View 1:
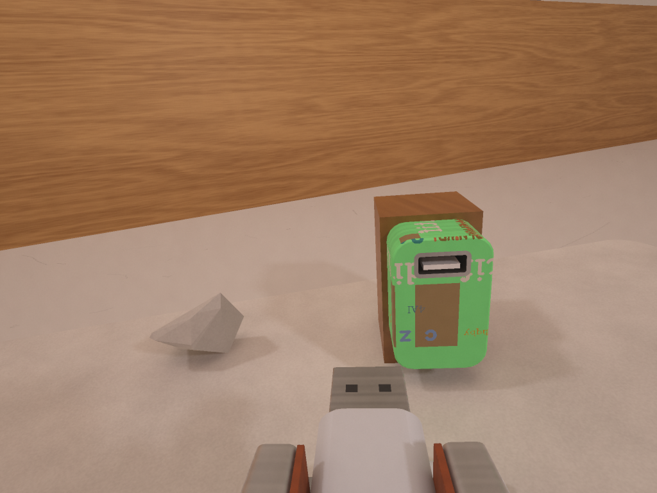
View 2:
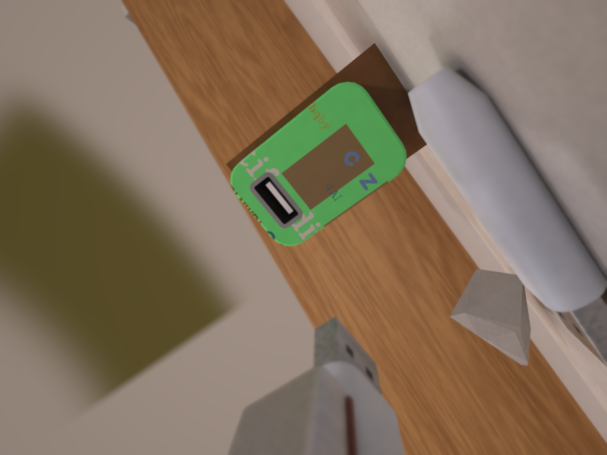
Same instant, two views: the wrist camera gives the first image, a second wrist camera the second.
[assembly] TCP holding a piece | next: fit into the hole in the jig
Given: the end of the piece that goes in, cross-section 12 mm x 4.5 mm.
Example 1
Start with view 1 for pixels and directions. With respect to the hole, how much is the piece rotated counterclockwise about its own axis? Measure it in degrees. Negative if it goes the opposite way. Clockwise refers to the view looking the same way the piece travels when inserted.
0
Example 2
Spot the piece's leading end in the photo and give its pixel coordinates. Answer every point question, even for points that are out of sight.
(367, 376)
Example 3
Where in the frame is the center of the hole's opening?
(442, 264)
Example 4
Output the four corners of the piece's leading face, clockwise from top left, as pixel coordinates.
(333, 366), (402, 365), (402, 386), (334, 387)
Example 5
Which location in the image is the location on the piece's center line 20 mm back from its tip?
(371, 479)
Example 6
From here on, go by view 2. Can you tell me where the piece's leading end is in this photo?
(345, 346)
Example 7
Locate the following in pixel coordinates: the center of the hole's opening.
(276, 200)
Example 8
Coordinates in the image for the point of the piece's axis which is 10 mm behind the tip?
(349, 389)
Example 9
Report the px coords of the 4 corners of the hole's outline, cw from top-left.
(253, 187), (268, 175), (299, 214), (284, 224)
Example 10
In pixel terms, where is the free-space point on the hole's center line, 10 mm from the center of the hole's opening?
(271, 212)
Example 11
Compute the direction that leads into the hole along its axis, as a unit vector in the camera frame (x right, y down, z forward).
[0.06, -0.34, 0.94]
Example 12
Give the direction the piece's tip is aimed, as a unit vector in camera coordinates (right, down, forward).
[0.05, -0.35, 0.94]
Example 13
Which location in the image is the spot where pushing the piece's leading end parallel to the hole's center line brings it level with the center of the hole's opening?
(339, 254)
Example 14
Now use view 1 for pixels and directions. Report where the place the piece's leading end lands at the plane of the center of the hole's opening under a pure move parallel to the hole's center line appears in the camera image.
(361, 283)
